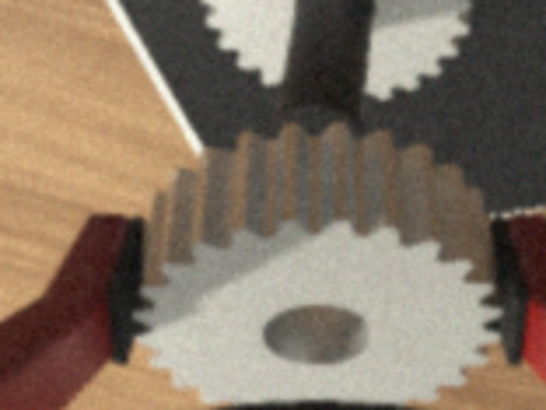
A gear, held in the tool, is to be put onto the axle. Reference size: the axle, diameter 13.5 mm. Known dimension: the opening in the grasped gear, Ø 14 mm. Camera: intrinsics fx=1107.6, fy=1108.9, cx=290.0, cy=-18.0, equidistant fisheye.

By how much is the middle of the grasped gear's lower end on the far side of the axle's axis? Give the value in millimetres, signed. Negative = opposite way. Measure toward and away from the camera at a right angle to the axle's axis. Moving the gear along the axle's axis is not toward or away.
-3.6
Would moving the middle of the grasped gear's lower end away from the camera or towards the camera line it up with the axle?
away
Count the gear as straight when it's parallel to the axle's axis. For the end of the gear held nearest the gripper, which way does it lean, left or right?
right
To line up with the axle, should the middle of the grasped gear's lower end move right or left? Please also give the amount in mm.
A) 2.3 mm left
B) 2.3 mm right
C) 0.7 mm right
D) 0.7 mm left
A
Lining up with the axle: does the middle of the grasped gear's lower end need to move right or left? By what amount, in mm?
2.3 mm left
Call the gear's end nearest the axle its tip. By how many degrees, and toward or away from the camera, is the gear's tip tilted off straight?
2 degrees, away from the camera.
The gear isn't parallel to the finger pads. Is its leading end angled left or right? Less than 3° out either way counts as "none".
none
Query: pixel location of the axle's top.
(316, 136)
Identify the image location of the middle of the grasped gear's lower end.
(317, 242)
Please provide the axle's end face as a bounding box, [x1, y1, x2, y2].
[272, 105, 360, 165]
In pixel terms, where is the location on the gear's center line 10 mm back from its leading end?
(317, 302)
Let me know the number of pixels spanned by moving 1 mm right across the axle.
6.6
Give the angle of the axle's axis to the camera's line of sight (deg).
48
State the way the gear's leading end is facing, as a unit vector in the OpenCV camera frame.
[0.02, -0.62, 0.79]
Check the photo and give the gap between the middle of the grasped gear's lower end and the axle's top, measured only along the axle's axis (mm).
22.4
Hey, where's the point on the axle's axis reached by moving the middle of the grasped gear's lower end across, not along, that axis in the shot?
(298, 255)
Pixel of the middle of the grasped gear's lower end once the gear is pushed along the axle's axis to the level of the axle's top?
(333, 122)
